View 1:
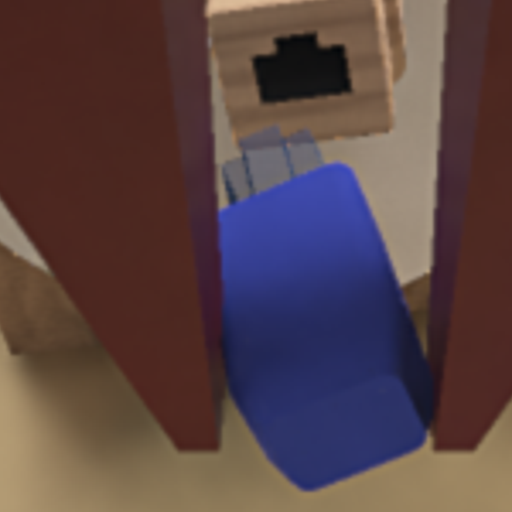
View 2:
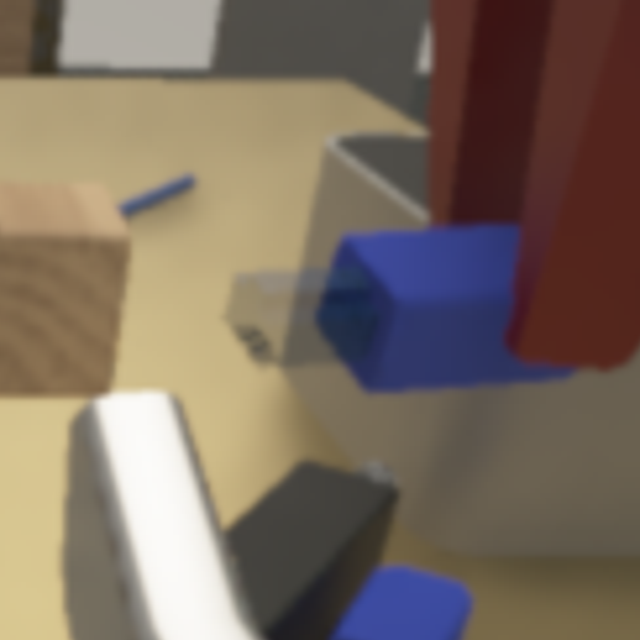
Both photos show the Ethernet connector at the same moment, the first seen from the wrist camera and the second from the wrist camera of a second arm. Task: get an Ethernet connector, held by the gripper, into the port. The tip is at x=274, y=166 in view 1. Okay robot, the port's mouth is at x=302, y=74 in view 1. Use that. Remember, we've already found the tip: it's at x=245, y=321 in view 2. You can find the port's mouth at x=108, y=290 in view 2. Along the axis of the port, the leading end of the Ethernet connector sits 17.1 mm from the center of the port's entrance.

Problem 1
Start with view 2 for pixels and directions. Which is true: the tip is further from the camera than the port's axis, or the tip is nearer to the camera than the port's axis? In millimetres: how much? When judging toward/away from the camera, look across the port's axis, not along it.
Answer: Nearer, 2.4 mm
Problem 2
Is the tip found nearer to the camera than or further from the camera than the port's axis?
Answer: Nearer
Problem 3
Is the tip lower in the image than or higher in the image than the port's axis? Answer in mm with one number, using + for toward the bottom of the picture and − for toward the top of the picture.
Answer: 3.3
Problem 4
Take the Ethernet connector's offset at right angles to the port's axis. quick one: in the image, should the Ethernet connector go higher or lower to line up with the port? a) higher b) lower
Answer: a
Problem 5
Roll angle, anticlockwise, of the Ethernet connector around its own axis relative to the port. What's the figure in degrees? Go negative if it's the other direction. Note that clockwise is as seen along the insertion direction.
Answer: 12
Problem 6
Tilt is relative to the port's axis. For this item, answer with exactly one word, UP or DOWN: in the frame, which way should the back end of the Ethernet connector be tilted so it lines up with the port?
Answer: DOWN
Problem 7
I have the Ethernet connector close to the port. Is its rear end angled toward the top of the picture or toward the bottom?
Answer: Top
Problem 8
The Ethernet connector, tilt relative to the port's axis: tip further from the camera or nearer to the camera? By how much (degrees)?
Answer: Nearer, 10°
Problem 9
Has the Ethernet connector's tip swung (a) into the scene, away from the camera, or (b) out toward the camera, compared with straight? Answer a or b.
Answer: b
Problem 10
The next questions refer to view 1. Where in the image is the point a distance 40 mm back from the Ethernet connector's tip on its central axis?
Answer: x=330, y=373
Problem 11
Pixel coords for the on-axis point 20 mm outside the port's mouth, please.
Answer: x=297, y=160
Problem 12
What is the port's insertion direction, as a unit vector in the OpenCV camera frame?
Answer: [0.01, -0.68, 0.74]
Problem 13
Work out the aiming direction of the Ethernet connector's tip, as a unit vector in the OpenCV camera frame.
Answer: [-0.17, -0.63, 0.75]
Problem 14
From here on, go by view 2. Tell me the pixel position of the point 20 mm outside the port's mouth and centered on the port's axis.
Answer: x=264, y=294
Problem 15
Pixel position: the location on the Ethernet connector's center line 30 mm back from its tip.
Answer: x=459, y=307
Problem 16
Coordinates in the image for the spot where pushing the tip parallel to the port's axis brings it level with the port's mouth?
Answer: x=110, y=318
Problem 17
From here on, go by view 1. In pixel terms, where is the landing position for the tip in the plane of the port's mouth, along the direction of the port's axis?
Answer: x=279, y=93
